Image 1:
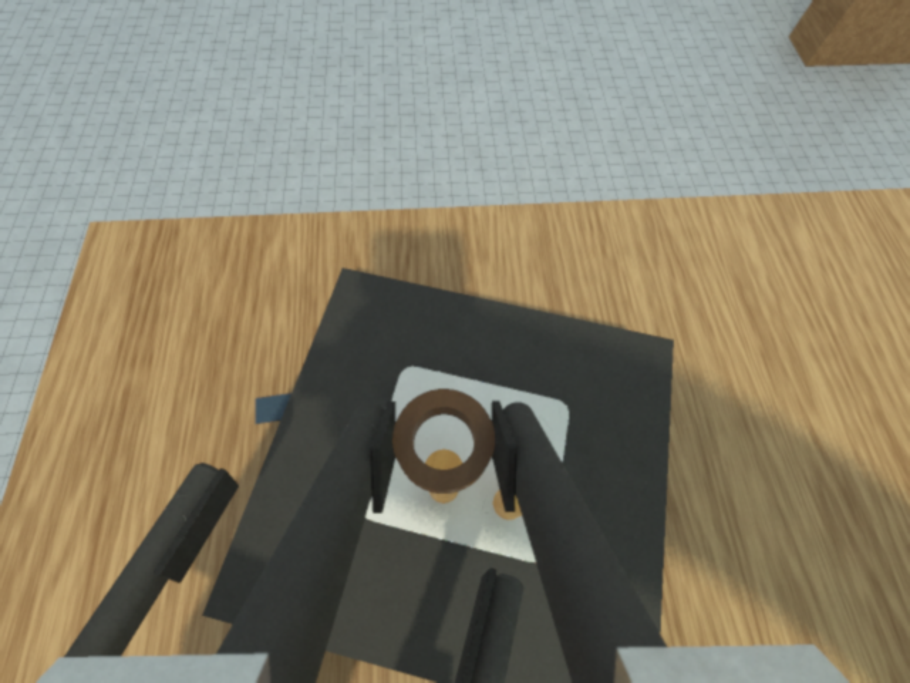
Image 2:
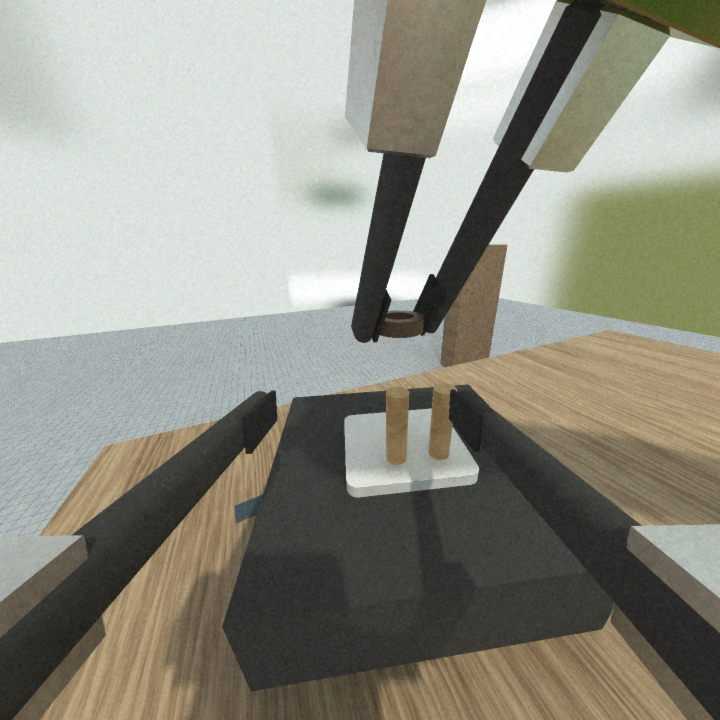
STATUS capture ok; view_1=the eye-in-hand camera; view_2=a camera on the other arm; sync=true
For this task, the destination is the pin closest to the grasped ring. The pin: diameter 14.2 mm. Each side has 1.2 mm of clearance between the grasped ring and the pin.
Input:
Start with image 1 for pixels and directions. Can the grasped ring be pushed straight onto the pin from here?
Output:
Yes. It's lined up and straight, so slide it straight on.
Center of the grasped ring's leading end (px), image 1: (443, 443)
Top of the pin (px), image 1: (443, 469)
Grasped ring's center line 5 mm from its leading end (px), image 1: (443, 440)
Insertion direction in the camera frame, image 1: [-0.02, 0.41, 0.91]
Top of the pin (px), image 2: (397, 392)
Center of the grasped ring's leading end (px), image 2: (398, 330)
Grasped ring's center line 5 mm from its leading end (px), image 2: (398, 321)
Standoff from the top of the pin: 39.2 mm
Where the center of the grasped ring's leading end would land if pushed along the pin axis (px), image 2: (397, 391)
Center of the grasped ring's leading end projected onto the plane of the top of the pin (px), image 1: (443, 466)
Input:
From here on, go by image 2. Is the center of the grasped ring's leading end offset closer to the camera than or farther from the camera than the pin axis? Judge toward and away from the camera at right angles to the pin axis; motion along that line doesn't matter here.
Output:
Farther
